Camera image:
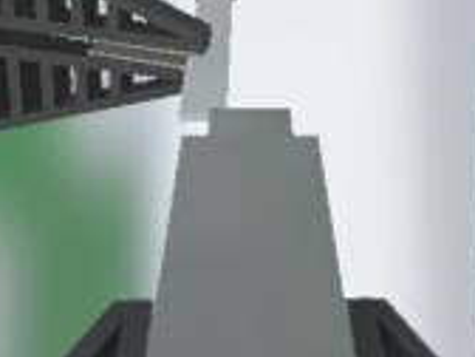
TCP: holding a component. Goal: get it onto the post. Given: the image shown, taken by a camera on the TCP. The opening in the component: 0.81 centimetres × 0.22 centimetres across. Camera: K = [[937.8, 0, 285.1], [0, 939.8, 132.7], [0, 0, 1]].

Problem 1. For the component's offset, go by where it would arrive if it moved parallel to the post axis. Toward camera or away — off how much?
4.7 mm toward the camera.

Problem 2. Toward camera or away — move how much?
4.7 mm away from the camera.

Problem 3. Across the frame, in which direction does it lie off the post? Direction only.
right

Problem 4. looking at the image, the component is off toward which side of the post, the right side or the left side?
the right side

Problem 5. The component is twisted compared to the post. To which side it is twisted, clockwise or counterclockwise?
Clockwise

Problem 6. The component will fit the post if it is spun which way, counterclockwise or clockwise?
counterclockwise

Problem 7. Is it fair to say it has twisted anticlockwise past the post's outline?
No
